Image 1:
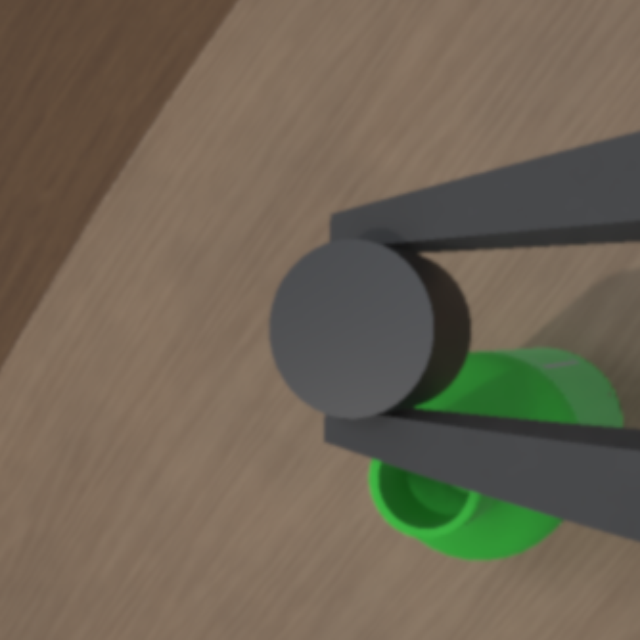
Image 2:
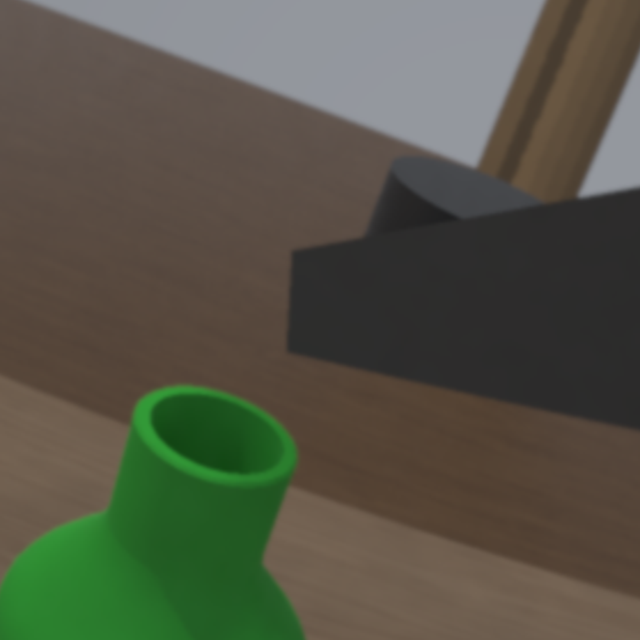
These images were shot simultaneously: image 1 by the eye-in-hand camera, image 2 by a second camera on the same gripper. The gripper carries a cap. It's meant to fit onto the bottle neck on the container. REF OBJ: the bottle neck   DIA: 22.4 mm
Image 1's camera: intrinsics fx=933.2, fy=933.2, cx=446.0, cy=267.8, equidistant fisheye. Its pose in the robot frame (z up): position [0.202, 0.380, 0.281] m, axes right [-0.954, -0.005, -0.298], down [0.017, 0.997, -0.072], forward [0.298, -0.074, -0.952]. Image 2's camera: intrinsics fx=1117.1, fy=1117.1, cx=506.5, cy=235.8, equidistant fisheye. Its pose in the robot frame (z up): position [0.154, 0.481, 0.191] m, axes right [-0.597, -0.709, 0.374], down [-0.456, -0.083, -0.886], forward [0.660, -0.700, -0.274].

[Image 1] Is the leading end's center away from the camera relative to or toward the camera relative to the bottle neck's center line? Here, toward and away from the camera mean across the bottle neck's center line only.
Toward

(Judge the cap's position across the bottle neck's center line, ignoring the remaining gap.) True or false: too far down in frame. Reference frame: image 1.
False

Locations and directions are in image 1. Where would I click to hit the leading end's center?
(396, 330)

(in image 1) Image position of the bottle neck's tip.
(423, 481)

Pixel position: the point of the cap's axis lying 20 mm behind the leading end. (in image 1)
(349, 328)

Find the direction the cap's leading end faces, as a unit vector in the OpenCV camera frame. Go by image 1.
[0.30, 0.07, 0.95]

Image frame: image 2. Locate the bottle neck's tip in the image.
(217, 432)

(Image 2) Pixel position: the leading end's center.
(430, 330)

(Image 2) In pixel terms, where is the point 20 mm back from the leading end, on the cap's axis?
(483, 201)

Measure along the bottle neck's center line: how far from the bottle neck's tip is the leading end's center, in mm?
17.0 mm

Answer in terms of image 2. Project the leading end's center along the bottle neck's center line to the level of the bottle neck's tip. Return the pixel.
(389, 430)

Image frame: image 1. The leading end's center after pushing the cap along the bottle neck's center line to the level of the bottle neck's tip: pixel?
(428, 330)
